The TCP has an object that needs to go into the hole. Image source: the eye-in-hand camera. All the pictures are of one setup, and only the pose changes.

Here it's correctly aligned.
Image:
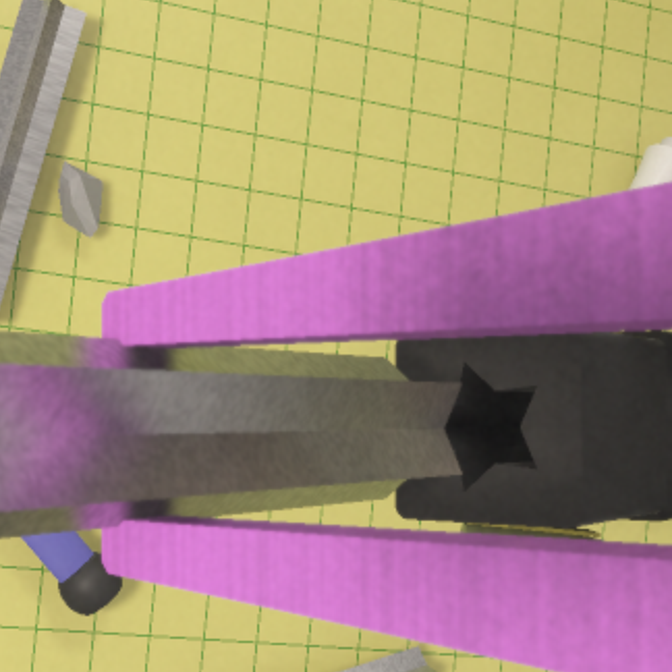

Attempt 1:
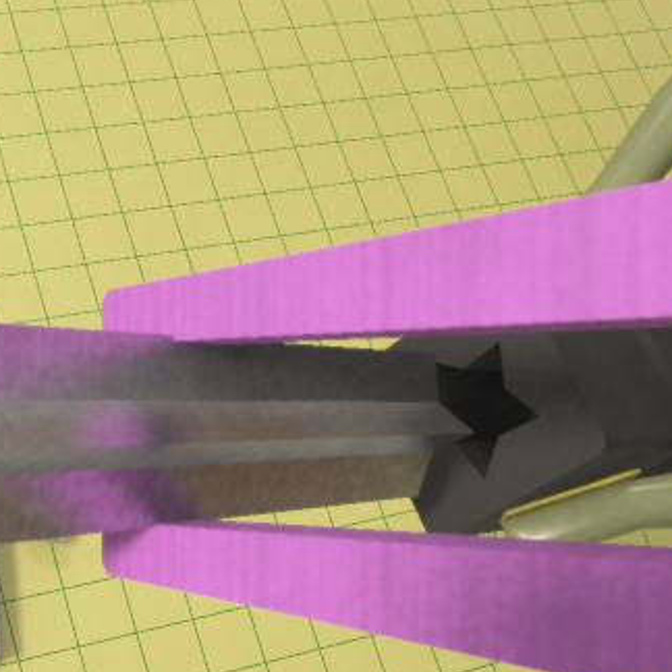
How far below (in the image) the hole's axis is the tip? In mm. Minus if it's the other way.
2

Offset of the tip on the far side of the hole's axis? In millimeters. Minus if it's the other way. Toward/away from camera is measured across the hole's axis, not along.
3

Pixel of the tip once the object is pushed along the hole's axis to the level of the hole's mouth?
(451, 421)

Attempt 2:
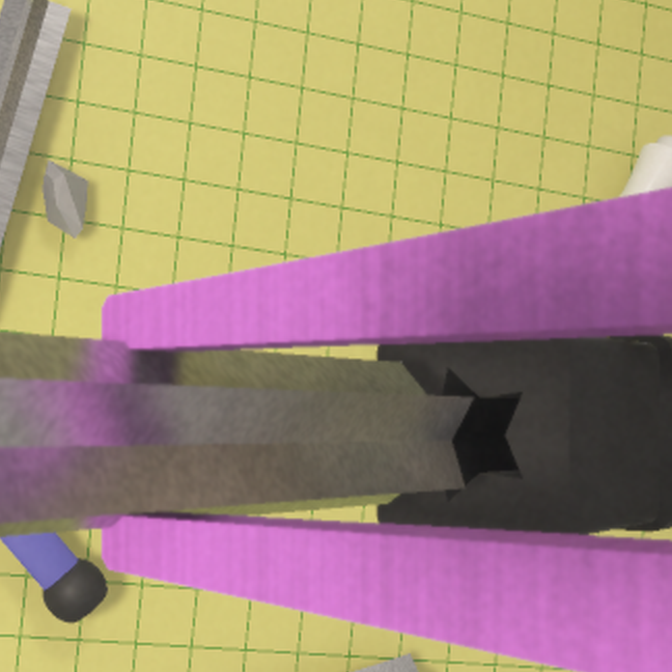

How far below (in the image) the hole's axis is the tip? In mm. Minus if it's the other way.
0

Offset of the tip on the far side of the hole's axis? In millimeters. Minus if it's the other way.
0

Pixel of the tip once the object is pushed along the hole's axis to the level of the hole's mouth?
(467, 434)

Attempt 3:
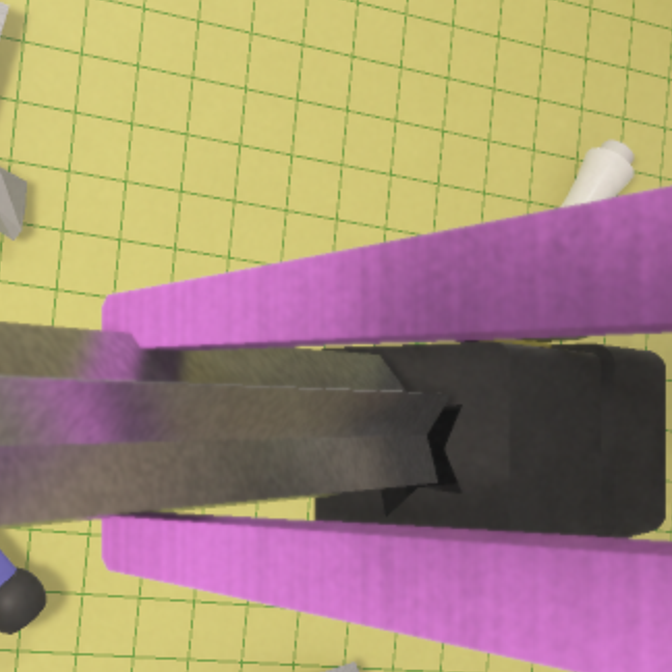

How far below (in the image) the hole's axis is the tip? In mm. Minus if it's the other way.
-3

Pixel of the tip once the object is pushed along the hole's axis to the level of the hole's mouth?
(406, 427)
